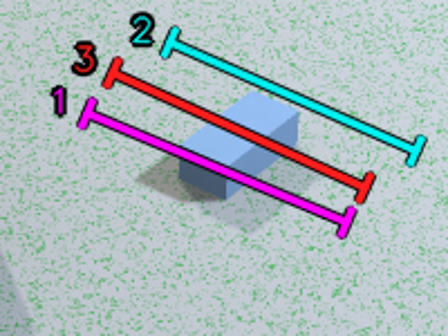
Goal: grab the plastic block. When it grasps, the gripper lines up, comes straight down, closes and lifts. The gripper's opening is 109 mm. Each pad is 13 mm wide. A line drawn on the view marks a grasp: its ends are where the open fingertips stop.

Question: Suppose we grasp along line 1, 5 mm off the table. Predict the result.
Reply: It's held firmly, and lifts cleanly.
